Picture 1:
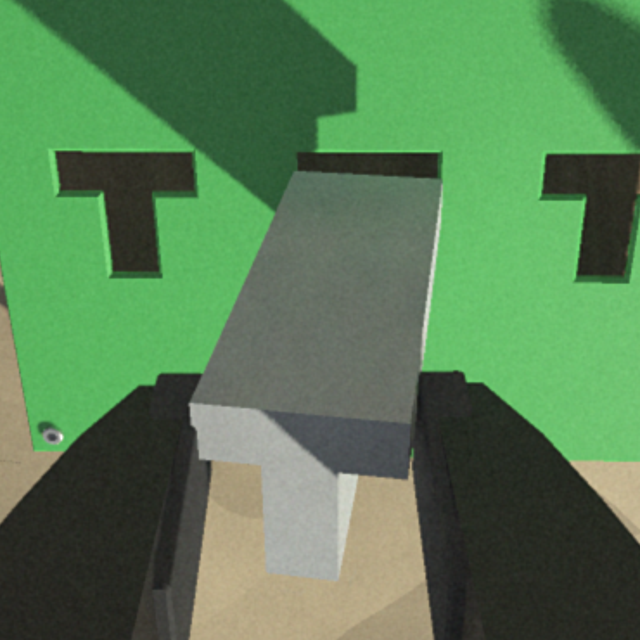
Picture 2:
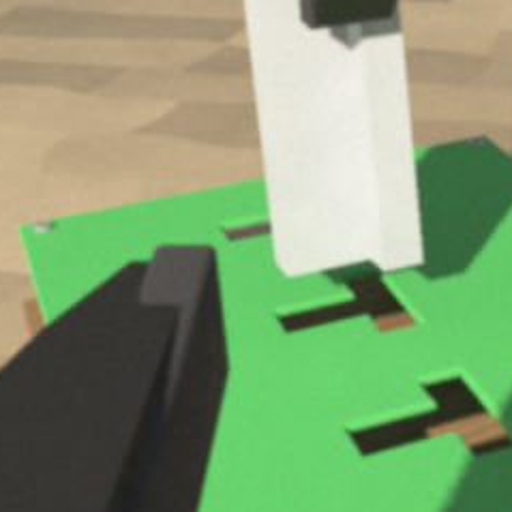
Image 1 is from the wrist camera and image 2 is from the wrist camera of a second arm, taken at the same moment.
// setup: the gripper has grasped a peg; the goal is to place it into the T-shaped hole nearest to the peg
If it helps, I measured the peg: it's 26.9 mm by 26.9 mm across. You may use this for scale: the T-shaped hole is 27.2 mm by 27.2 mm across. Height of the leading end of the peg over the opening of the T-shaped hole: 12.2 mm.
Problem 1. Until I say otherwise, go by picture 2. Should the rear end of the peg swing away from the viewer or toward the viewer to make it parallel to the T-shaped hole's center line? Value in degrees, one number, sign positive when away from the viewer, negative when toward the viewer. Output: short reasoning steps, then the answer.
Tip at [342, 256]
30 mm back along its center line: [327, 123]
If it were straight, that would be at [333, 127]
The difference has a component of 6.3 px away from the viewer
At about 1.77 px/mm, that's 6.3 / 1.77 = 3.6 mm
Its rear end leans asin(3.6 / 30) = 7° that way, so its tip points toward the viewer
Answer: -7
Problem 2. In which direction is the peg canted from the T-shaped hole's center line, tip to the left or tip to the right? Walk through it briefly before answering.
Tip at [342, 256]
30 mm back along its center line: [327, 123]
If it were straight, that would be at [333, 127]
The difference has a component of 5.7 px to the left
At about 4.79 px/mm, that's 5.7 / 4.79 = 1.2 mm
Its rear end leans asin(1.2 / 30) = 2° that way, so its tip points to the right
Answer: right
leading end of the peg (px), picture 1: [366, 241]
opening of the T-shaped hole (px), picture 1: [366, 217]
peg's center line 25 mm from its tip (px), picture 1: [348, 310]
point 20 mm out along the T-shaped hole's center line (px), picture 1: [367, 266]
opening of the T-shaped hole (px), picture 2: [340, 306]
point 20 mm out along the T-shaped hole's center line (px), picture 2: [335, 224]
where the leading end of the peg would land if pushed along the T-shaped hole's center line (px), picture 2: [345, 305]
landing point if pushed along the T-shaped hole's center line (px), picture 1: [366, 212]
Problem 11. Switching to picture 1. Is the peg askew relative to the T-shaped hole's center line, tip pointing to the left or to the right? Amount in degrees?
7 degrees right
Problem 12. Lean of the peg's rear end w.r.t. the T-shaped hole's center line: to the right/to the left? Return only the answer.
left
